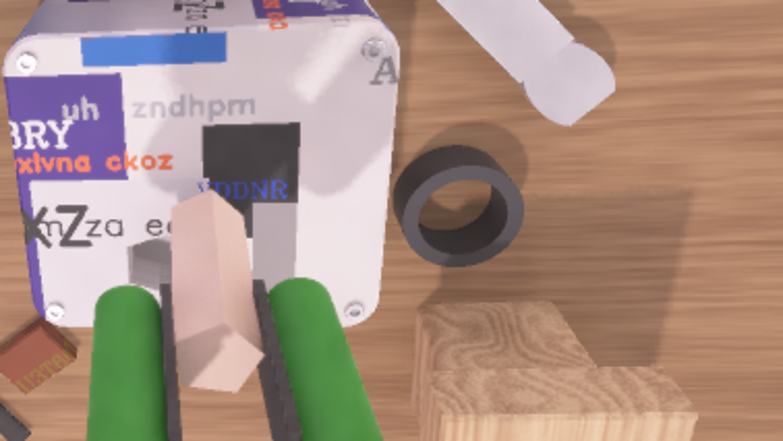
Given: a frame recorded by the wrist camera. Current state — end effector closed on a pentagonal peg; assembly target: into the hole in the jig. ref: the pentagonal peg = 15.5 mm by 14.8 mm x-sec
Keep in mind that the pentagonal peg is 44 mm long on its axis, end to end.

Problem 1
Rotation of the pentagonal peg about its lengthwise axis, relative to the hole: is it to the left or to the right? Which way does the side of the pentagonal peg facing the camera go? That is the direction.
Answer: left

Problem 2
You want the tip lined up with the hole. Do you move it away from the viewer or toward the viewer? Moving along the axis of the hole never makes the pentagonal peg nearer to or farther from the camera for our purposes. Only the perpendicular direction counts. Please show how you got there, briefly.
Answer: Tip at (205, 221), hole at (157, 265)
Gap along the axis ≈ 3.4 mm
Pushed straight in, it lands at (204, 213)
Its miss has a component of 53.4 px toward the viewer
Scale that way ≈ 3.88 px/mm
Offset = 53.4 / 3.88 = 13.8 mm
=> away

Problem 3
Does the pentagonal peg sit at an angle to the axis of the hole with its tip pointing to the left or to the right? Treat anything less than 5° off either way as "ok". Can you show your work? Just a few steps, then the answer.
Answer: Tip at (205, 221)
30 mm back along its center line: (211, 308)
If it were straight, that would be at (206, 299)
The difference has a component of 5.6 px to the right
At about 5.5 px/mm, that's 5.6 / 5.5 = 1.0 mm
Its rear end leans asin(1.0 / 30) = 2° that way, so its tip points to the left
=> ok

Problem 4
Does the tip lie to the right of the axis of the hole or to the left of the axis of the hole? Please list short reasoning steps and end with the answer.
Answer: Tip at (205, 221), hole at (157, 265)
Gap along the axis ≈ 3.4 mm
Pushed straight in, it lands at (204, 213)
Its miss has a component of 45.2 px to the right
Scale that way ≈ 4.49 px/mm
Offset = 45.2 / 4.49 = 10.1 mm
=> right
